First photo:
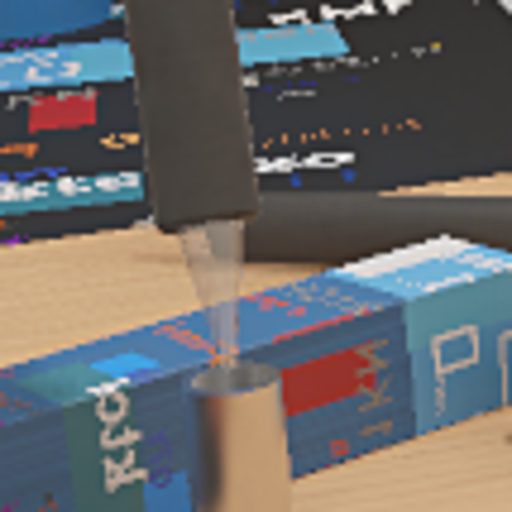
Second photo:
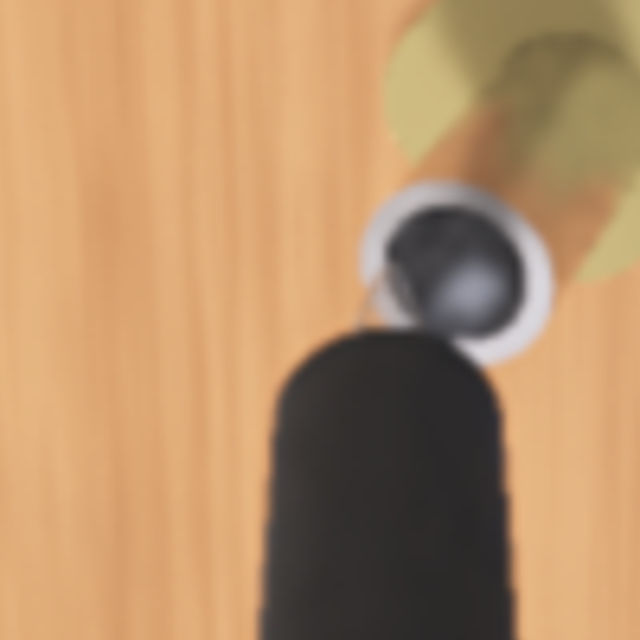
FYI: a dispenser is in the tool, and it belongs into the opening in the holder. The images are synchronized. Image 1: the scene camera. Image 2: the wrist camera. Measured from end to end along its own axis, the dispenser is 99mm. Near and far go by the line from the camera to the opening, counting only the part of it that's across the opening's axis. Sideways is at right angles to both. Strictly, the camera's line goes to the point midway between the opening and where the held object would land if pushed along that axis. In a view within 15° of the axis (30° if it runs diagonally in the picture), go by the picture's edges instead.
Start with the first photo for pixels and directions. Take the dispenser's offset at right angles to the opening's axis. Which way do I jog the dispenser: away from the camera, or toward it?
away
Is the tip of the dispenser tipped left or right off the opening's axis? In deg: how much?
Right, 2°
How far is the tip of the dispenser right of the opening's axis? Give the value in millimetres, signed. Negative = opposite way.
0.0
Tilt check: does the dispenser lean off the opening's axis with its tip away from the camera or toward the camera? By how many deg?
Toward, 20°
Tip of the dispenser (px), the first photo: (229, 369)
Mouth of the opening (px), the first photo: (230, 378)
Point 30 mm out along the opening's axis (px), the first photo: (211, 191)
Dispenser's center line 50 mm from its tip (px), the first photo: (183, 45)
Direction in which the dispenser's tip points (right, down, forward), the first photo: [0.14, 0.99, 0.02]
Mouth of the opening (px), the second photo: (455, 274)
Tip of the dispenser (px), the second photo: (388, 275)
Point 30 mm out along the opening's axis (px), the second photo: (316, 461)
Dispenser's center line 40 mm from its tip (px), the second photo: (387, 562)
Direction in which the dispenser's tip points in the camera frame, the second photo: [0.00, -0.38, 0.93]
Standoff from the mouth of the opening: 3.1 mm
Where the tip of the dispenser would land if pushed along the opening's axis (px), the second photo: (402, 258)
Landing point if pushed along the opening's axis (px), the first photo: (231, 387)
